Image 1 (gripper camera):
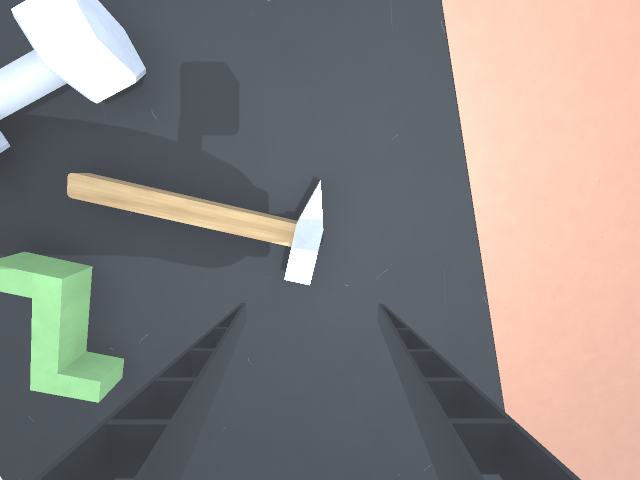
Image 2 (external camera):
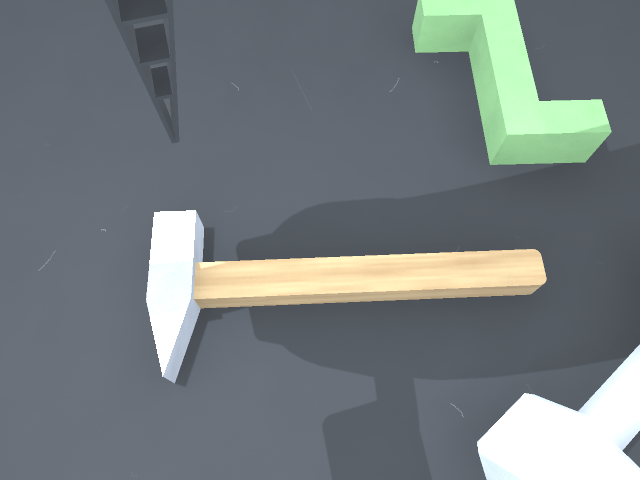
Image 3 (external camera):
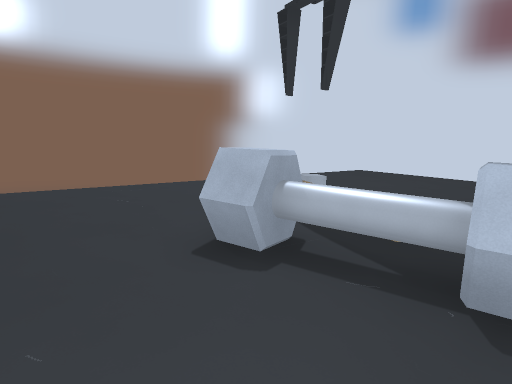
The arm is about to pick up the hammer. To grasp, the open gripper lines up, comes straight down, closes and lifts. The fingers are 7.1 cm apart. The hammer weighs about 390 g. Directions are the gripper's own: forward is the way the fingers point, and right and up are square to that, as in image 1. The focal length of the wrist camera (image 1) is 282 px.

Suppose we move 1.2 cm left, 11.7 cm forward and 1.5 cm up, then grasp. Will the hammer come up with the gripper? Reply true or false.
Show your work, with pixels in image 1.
Open fingertips: (262, 236) and (339, 237)
Their height above the table: 1.2 cm
Way in: a finger hits the hammer at (261, 232).
Answer: false

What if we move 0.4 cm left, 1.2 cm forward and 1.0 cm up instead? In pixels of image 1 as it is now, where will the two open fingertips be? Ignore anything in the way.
(244, 285) and (367, 286)

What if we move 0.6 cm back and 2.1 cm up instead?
(242, 279) and (383, 280)

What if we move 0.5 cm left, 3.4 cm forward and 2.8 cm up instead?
(249, 244) and (360, 246)

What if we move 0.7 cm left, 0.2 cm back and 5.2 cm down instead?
(238, 395) and (361, 395)
